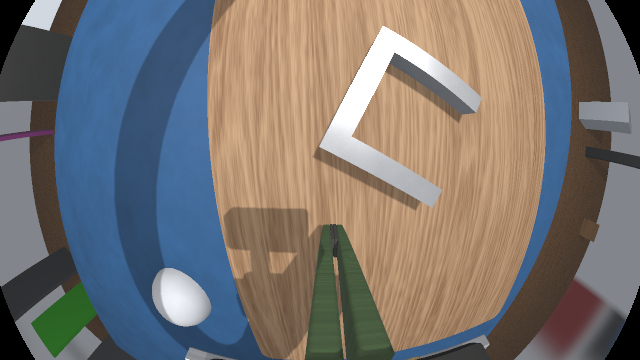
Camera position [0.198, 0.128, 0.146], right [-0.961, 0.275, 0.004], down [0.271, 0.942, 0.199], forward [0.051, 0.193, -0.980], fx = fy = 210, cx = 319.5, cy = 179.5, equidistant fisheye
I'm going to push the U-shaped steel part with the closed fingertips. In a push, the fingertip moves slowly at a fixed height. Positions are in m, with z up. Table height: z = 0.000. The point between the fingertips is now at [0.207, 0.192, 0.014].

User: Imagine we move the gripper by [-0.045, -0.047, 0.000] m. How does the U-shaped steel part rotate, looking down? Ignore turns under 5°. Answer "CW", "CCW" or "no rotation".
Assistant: no rotation

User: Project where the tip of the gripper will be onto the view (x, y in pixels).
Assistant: [380, 148]

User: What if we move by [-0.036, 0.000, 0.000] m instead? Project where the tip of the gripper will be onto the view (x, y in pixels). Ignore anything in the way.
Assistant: [382, 217]

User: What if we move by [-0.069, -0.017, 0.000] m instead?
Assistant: [420, 182]
